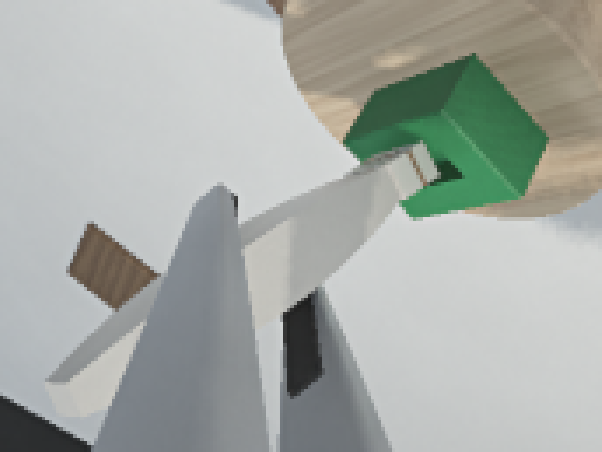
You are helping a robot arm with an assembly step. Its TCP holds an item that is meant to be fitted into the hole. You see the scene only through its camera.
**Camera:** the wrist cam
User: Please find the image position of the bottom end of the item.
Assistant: [408, 163]

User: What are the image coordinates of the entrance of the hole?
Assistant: [426, 170]

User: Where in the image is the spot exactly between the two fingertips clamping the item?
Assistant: [259, 242]

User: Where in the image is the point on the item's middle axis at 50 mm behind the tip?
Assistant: [163, 331]

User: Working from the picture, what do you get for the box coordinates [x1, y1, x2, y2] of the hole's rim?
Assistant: [389, 149, 465, 189]

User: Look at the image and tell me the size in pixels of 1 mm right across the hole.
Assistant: 6.5

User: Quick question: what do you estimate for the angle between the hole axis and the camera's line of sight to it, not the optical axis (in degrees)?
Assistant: 56°

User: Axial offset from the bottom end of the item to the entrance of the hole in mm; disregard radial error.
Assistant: 1 mm

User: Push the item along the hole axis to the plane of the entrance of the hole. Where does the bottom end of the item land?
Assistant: [412, 156]

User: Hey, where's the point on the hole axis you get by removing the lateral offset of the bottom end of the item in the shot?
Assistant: [422, 176]

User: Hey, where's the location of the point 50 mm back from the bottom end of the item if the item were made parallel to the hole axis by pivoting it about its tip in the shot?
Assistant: [246, 446]

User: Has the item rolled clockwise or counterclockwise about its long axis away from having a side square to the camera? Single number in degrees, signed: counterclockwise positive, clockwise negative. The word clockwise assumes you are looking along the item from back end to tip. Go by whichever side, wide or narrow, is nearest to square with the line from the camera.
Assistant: -13

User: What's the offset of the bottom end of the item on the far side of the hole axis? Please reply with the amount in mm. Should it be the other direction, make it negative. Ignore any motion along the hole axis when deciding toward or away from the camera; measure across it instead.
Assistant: -1

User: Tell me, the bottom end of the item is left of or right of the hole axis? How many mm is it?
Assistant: left, 3 mm

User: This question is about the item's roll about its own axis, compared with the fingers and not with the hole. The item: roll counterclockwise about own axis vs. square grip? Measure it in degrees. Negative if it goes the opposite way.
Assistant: 0

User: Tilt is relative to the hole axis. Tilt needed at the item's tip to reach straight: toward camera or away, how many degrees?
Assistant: Toward, 9°

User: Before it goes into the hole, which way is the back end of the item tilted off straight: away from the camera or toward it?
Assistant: The back end is tilted 9° toward the camera.

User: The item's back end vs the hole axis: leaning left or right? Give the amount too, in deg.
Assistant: left, 19°

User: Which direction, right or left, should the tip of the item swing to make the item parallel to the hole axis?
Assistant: left
